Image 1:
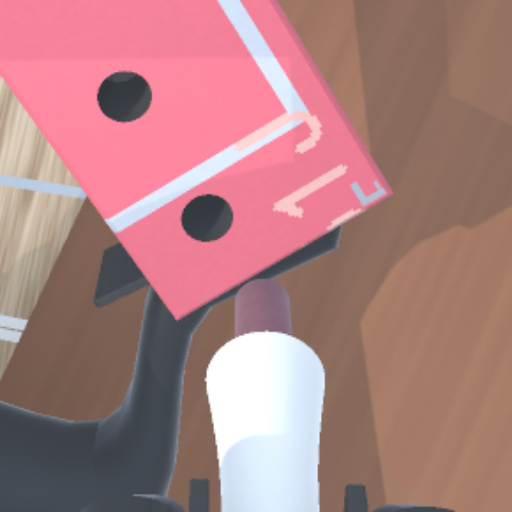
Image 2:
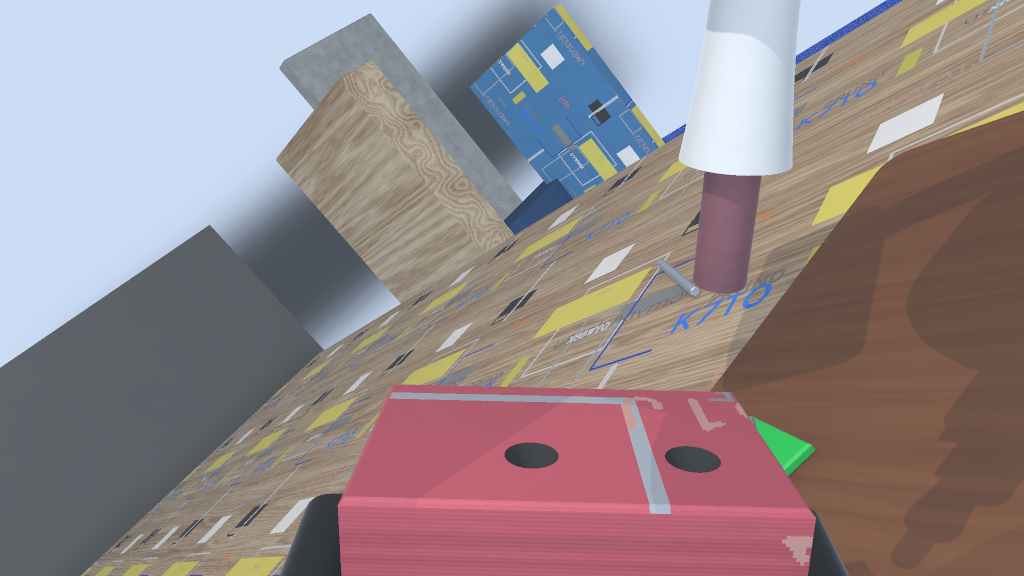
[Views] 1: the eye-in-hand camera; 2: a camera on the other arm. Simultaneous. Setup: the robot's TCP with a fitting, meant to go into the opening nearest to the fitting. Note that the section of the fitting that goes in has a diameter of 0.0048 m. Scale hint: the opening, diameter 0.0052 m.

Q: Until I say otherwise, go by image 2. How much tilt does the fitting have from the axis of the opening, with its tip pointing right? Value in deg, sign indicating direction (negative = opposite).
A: -1.6
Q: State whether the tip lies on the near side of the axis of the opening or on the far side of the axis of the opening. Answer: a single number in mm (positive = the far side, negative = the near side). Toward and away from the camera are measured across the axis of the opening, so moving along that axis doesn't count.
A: 2.8
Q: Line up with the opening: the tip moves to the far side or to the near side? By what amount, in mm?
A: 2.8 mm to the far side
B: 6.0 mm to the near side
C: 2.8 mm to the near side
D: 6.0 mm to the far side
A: C
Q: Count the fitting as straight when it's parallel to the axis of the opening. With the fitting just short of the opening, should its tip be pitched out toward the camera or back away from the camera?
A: Out toward the camera
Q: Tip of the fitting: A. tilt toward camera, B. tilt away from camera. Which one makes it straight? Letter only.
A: A
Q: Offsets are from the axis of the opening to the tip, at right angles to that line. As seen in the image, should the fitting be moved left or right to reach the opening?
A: Left
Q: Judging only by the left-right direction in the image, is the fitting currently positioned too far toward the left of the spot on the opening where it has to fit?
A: No
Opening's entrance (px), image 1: [207, 218]
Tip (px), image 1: [262, 301]
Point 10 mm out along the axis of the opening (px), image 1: [219, 265]
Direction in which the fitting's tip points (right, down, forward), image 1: [0.04, -0.43, 0.90]
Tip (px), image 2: [719, 283]
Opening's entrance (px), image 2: [692, 459]
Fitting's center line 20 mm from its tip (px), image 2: [747, 57]
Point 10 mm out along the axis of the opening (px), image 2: [701, 360]
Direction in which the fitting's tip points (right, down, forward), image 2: [0.00, 0.91, 0.40]
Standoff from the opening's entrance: 16.7 mm
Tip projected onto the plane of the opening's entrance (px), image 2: [703, 447]
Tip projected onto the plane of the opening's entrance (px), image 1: [236, 218]
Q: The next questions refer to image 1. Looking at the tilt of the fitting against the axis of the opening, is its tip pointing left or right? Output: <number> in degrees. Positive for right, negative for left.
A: 8.4
